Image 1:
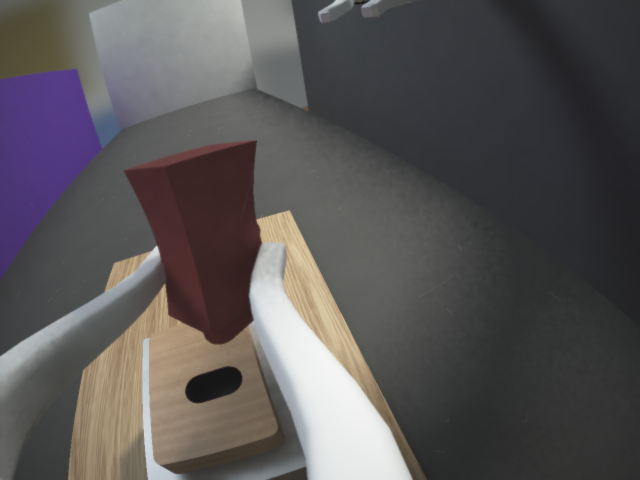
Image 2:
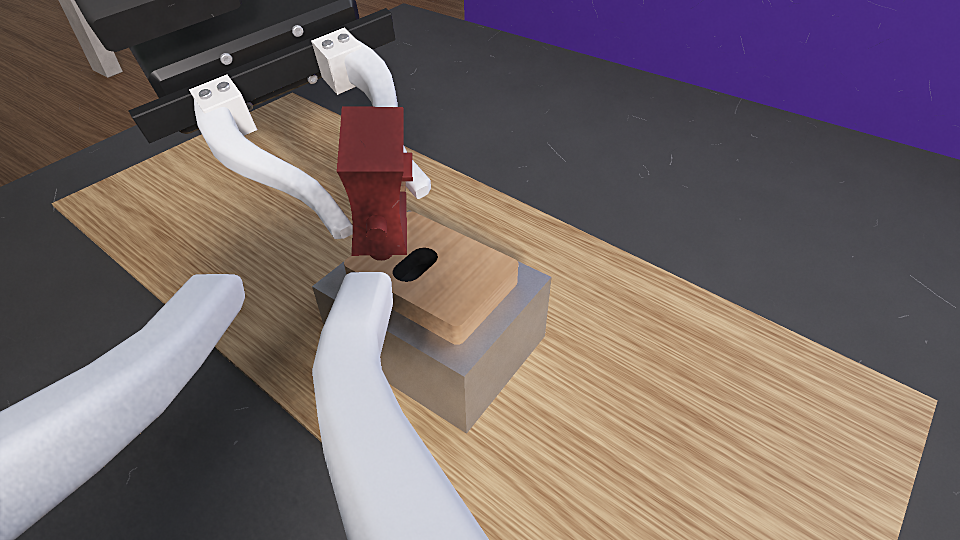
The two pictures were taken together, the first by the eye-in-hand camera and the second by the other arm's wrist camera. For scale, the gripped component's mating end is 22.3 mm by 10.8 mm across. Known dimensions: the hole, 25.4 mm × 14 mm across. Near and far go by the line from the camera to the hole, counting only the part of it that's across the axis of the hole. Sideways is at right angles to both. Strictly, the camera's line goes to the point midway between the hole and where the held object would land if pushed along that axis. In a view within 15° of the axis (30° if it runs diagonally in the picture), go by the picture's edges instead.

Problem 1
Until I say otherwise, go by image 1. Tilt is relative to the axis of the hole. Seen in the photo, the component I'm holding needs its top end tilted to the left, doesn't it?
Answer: Yes
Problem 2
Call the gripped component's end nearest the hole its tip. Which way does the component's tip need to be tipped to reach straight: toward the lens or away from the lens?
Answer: Away from the lens, by 8°.
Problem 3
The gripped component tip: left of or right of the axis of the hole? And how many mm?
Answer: right, 18.0 mm
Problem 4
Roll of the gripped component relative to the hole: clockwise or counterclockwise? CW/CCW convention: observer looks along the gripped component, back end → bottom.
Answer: counterclockwise
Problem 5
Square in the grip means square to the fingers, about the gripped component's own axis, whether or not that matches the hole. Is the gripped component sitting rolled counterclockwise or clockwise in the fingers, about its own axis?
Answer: clockwise
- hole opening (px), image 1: (213, 384)
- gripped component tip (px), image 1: (232, 325)
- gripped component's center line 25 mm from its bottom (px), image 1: (213, 259)
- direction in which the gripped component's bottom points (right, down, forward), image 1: [0.10, 0.91, 0.40]
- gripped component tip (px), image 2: (381, 240)
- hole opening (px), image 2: (415, 264)
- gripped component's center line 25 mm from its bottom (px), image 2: (377, 200)
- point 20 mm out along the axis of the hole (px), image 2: (411, 231)
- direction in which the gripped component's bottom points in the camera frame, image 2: [-0.08, 0.57, 0.81]
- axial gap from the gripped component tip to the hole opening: 28.7 mm
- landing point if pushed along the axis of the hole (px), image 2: (389, 287)
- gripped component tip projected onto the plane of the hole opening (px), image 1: (255, 370)
